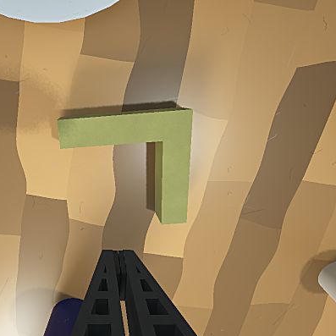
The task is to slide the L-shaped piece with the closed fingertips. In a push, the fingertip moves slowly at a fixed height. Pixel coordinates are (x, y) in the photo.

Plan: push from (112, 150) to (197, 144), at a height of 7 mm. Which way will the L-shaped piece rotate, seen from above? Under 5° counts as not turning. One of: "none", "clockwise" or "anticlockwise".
none
